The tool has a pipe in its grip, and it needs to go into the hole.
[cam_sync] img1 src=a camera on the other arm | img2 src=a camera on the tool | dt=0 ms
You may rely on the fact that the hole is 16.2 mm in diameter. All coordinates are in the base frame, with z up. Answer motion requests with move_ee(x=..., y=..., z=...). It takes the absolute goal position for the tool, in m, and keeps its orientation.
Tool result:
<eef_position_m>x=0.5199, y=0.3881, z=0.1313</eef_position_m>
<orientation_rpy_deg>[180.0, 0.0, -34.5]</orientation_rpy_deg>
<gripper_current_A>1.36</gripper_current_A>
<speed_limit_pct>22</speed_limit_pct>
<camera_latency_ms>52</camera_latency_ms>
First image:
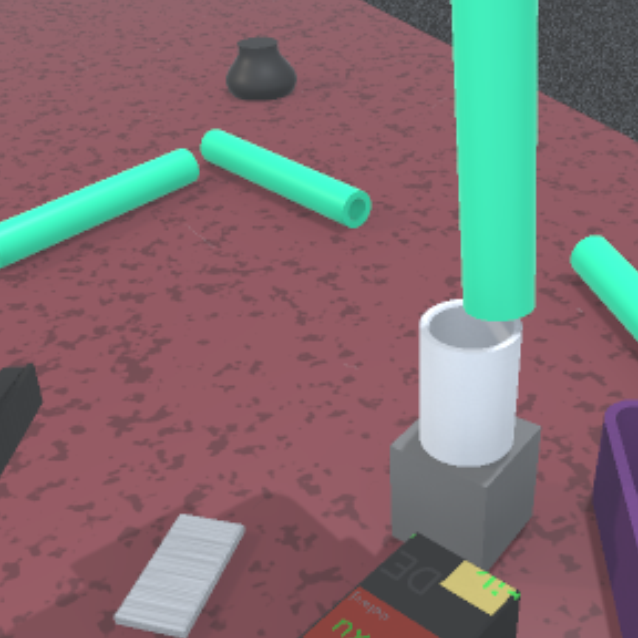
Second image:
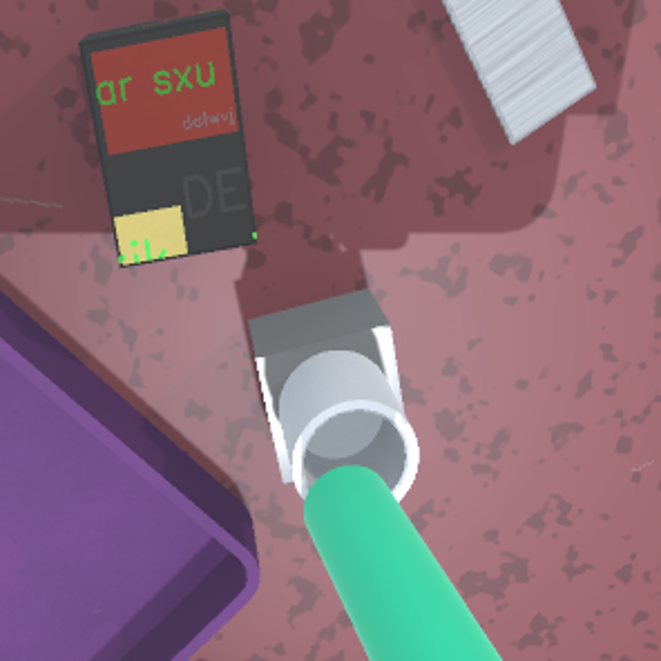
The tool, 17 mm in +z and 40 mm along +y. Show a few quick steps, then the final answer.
Now at x=0.5199, y=0.3881, z=0.1313
Move by x=0.0000, y=0.0400, z=0.0170
x: 0.5199 + 0.0000 = 0.5199
y: 0.3881 + 0.0400 = 0.4281
z: 0.1313 + 0.0170 = 0.1483
=> move_ee(x=0.5199, y=0.4281, z=0.1483)
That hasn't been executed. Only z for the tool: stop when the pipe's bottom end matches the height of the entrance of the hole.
move_ee(x=0.5199, y=0.3881, z=0.1290)
